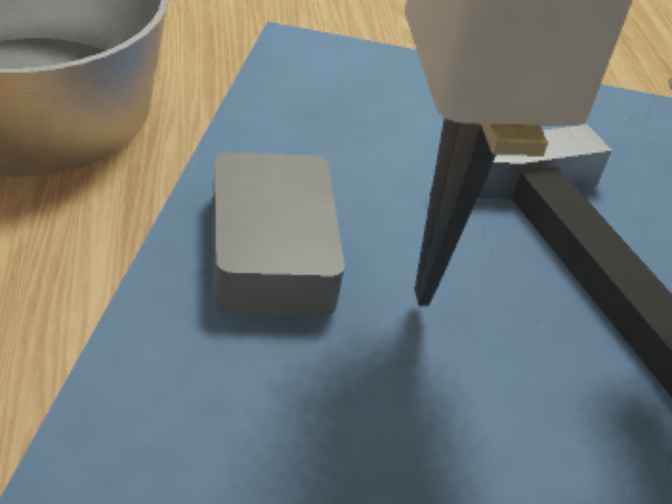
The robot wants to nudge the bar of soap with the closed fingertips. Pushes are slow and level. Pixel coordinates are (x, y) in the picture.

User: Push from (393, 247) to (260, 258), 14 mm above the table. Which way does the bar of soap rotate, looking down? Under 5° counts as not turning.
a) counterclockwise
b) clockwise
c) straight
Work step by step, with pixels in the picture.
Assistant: In the picture, it goes mostly left.
The center of mass is at (273, 230).
The push's line passes below the center of mass.
Pushing left, below the center of mass, turns it clockwise.
Answer: b
